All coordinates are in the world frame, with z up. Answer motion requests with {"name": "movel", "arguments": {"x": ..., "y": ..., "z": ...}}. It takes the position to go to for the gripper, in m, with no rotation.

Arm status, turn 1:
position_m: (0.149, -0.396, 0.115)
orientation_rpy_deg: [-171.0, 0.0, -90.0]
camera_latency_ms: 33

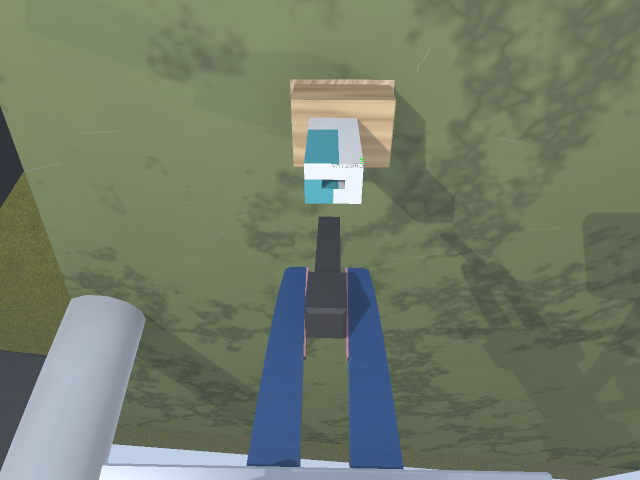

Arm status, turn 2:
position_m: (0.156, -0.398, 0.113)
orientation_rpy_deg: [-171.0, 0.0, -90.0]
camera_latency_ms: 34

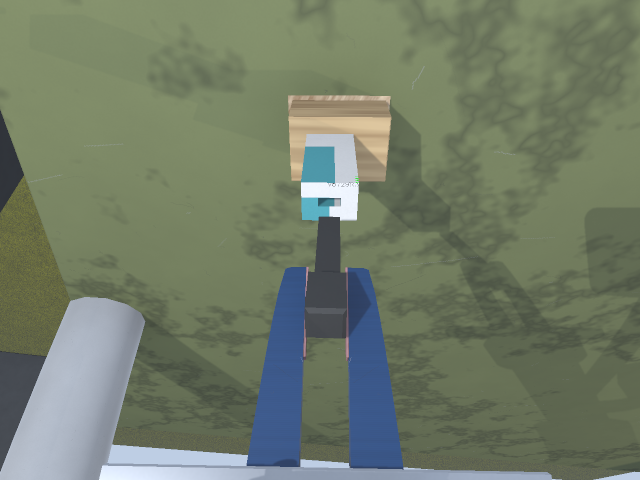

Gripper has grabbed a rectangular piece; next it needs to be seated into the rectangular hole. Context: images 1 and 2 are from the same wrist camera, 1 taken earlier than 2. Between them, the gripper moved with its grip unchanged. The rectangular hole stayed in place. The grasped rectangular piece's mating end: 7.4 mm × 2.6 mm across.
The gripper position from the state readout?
(0.156, -0.398, 0.113)
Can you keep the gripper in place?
{"name": "movel", "arguments": {"x": 0.156, "y": -0.398, "z": 0.113}}
